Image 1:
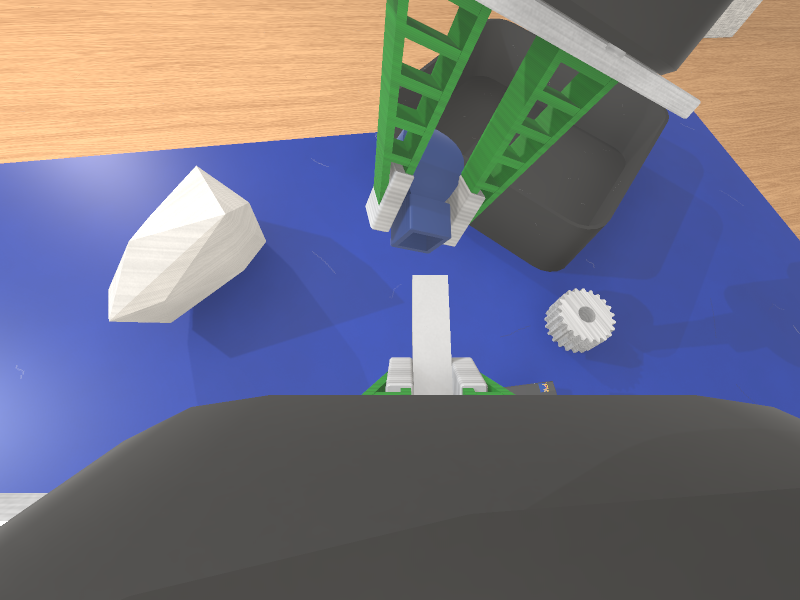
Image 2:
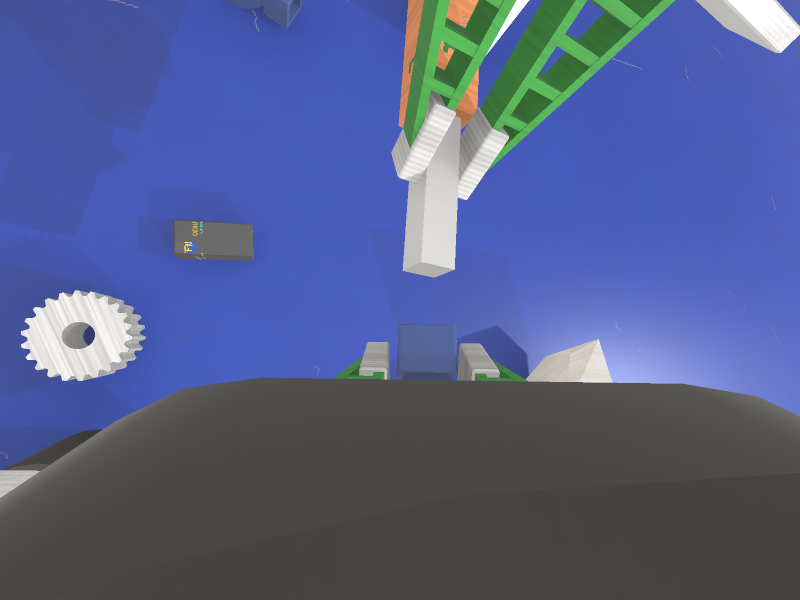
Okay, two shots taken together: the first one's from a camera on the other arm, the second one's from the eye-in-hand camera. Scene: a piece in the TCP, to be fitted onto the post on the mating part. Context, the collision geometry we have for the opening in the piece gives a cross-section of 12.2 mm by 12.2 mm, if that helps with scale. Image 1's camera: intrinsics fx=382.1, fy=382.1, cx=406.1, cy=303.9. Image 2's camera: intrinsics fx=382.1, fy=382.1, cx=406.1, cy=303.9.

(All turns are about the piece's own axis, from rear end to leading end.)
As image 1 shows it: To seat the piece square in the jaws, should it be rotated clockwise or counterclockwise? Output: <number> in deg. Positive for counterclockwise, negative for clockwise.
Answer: 0
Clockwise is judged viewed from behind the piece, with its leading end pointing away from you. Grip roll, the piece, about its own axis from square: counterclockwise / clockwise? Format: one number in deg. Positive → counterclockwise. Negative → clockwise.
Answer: 0
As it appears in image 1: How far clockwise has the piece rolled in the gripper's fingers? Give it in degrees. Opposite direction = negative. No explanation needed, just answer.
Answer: 0
